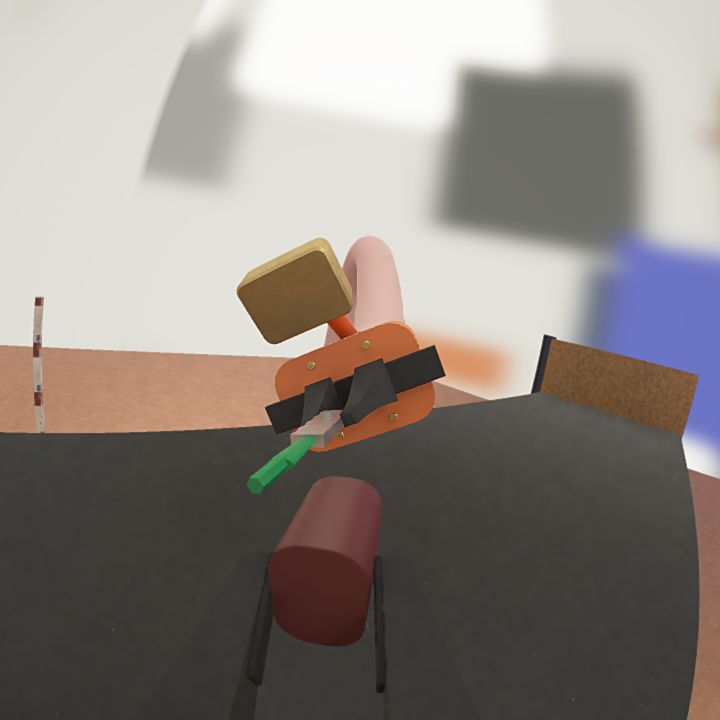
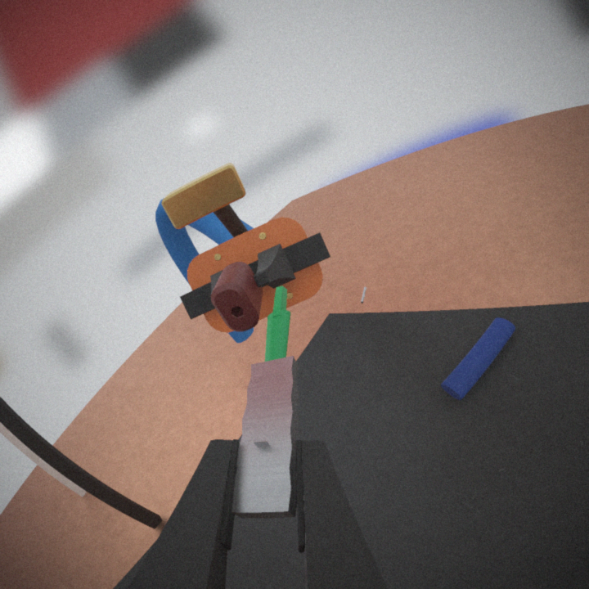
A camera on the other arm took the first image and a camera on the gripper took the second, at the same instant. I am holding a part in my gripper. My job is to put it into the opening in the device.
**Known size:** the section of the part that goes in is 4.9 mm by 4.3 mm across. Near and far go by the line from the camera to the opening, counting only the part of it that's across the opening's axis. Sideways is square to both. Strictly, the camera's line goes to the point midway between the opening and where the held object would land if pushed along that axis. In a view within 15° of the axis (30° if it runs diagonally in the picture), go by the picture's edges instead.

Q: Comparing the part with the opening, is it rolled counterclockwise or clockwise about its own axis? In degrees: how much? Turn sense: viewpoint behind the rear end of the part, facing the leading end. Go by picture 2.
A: 7° clockwise

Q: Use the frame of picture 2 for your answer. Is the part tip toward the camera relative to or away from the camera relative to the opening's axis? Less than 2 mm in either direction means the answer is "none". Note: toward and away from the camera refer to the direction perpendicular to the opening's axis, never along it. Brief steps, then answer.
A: Picture 2: leading end at (281, 290), opening at (237, 312)
Picture 1: leading end at (254, 485), opening at (340, 524)
Let g be the gap along the axis, d the offset away from picture 2's camera, and s the offset to the right in picture 2
s ≈ 15.7 mm
In picture 2 it looks -12.4 mm out along the axis: 0.53 g + 0.84 d - 0.1 s = -12.4
In picture 1 it looks 1.7 mm out along the axis: 0.58 g - 0.52 d - 0.62 s = 1.7
Solving: g = 5.2 mm, d = -16.2 mm
=> toward

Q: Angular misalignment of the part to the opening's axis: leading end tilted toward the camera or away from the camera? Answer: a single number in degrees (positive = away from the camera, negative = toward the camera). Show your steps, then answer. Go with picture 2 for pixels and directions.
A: If it were straight, the part would be seen about 27° from end-on
It's seen about 31° from end-on
Its rear end leans 31 - 27 = 4° away from the camera, so its leading end points toward the camera
=> -4

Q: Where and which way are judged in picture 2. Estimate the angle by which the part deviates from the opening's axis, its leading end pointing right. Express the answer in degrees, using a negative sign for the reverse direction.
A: +1
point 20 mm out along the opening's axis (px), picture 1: (354, 484)
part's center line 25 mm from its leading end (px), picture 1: (291, 454)
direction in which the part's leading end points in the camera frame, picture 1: [-0.20, 0.05, -0.98]
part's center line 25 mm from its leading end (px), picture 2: (277, 332)
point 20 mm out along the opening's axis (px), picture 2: (229, 340)
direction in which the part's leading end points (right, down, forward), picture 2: [0.02, -0.51, 0.86]
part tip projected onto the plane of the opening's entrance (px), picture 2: (281, 284)
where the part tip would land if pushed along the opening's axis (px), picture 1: (246, 495)
